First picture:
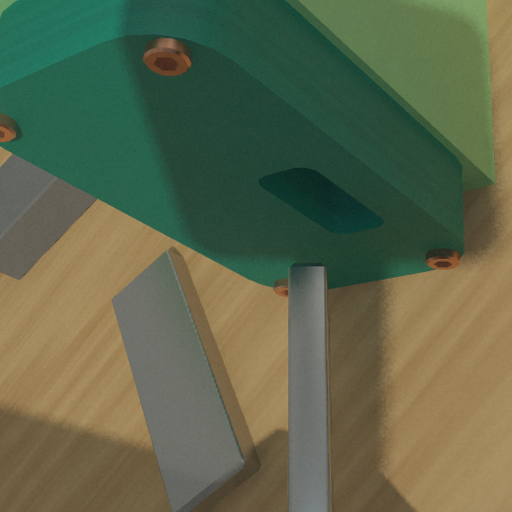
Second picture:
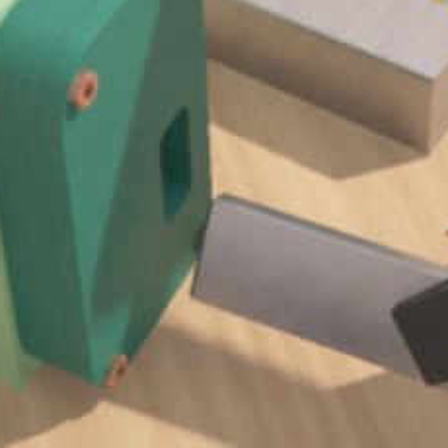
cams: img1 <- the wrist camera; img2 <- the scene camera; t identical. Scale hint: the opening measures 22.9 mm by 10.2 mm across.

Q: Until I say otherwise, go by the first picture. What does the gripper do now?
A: Tilt the gripped workpiece's rear end 4 degrees left, pivoting on its tip. Twist it 32 degrees counterclockwise, as seen from its rear end. Move the gripped workpiece 11 mm towards the camera. Then guide it straight in.
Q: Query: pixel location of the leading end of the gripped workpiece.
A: (309,283)
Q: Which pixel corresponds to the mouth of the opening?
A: (323,203)
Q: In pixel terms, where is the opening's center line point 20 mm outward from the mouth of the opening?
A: (316,330)
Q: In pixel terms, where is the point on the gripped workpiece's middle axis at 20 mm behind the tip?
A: (311,411)
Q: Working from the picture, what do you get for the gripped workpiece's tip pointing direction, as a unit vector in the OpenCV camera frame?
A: [0.01, -0.86, 0.50]
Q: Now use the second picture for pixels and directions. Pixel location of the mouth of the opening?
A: (176,165)
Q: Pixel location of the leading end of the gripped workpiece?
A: (203,244)
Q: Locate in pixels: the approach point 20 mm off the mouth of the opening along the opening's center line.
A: (279,204)
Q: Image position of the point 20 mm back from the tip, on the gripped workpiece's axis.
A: (311,281)
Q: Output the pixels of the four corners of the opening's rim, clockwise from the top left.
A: (187,99), (192,190), (165,230), (158,139)
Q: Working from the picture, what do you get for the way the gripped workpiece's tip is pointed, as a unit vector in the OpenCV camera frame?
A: [-0.92, -0.24, 0.31]
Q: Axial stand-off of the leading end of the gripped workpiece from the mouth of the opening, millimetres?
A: 9 mm
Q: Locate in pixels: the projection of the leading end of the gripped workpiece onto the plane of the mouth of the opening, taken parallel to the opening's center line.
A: (157,226)
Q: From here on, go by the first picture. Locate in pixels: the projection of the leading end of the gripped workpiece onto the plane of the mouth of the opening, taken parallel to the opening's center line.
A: (313,231)
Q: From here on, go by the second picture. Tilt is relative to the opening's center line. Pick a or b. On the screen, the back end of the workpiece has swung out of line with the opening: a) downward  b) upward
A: b
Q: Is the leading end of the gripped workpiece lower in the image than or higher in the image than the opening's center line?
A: lower
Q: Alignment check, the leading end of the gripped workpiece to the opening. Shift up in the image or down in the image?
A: up
